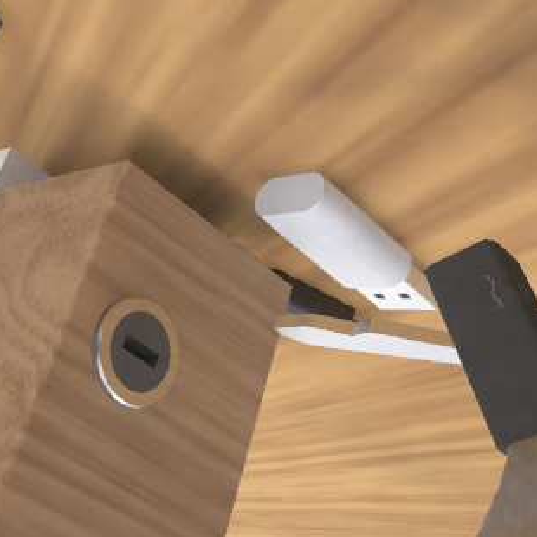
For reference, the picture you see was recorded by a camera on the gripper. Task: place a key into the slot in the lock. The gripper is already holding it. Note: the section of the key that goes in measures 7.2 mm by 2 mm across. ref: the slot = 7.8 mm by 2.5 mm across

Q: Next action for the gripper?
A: Tilt the key's tail end 4.9° up in the image and 7.7° towards the camera, pivoting on its tip. Shift the key 4.5 mm down in the image and 1.5 mm towards the camera. Then slide it straight in.
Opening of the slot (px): (140, 351)
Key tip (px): (279, 325)
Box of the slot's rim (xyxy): [122, 333, 159, 368]
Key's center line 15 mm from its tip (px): (382, 336)
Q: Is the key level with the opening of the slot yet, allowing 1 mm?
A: No
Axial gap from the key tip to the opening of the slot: 28.3 mm
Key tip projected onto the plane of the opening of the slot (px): (147, 323)
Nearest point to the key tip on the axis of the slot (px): (274, 358)
